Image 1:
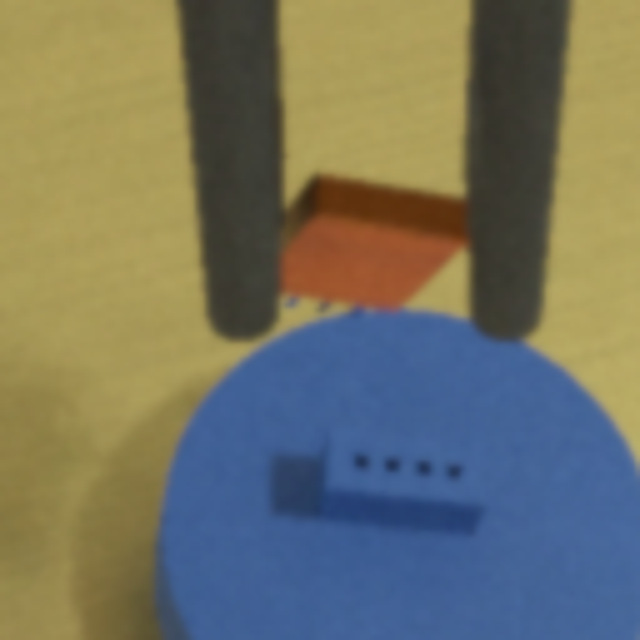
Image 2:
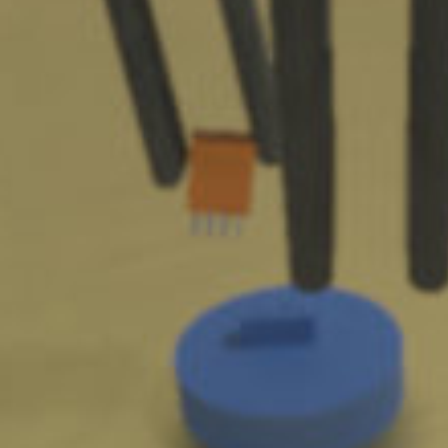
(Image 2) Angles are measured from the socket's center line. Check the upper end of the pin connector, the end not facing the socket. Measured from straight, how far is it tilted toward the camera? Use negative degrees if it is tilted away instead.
10°
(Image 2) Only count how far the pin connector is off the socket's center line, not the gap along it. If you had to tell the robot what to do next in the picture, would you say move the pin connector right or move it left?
I'd say move it right.
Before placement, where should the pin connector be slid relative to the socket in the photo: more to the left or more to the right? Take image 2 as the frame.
It should be slid more to the right.
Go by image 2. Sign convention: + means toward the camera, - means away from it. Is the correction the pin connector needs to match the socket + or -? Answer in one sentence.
The correction is +.
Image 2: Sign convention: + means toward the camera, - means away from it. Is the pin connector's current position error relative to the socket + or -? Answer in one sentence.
The error is -.
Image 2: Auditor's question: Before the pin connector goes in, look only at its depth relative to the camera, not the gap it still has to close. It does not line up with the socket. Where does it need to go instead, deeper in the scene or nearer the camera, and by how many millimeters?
Nearer the camera, 8.2 mm
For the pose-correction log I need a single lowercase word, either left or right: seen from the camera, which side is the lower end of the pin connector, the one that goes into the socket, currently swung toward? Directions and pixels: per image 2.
left
